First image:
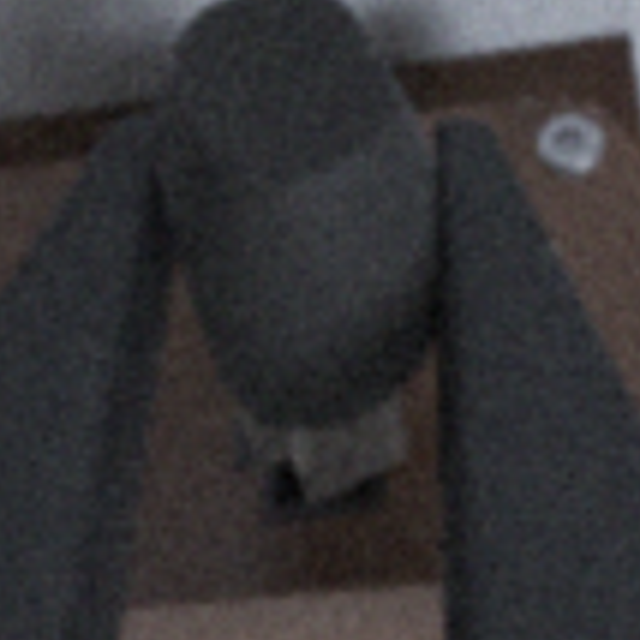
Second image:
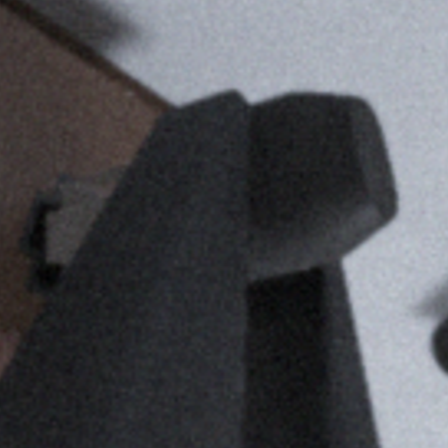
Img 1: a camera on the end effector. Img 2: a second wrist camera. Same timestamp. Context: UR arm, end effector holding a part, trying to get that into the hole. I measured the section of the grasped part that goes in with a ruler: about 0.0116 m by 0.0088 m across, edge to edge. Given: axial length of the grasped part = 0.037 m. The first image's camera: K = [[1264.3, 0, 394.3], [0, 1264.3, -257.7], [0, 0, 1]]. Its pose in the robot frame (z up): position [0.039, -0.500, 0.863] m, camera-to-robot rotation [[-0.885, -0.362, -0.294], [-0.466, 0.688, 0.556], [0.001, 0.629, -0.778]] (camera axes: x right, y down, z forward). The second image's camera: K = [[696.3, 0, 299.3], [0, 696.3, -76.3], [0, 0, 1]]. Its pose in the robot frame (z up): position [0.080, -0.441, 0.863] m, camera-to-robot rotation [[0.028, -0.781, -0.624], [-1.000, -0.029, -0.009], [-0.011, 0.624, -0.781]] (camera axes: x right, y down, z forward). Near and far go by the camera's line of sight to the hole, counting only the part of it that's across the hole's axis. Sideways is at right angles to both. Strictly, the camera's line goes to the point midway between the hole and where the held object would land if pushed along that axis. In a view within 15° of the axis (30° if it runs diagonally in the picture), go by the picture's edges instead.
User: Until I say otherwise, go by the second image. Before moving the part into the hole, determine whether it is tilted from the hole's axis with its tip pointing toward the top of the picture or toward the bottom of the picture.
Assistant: up

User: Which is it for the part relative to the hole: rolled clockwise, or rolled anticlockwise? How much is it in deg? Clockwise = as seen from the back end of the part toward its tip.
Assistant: 25.9° anticlockwise

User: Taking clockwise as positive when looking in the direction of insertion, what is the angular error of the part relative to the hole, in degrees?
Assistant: -25.9°

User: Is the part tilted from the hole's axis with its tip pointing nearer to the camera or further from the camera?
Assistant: nearer

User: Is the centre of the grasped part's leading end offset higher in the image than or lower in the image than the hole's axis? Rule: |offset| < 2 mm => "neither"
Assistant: neither
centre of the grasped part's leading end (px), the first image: (323, 400)
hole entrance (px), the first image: (327, 408)
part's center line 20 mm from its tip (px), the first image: (303, 248)
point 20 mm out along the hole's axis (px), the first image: (242, 262)
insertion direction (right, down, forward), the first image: [0.22, 0.76, 0.61]
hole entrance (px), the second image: (73, 241)
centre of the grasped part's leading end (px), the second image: (80, 238)
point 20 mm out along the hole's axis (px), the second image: (198, 182)
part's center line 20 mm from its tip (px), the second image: (230, 196)
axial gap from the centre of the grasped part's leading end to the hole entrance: 1 mm
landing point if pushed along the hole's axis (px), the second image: (73, 241)
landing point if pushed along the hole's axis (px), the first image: (327, 408)

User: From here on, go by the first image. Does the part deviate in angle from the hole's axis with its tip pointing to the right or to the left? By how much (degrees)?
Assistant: 9.7° left

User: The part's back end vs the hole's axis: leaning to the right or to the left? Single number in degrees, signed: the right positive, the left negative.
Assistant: 9.7
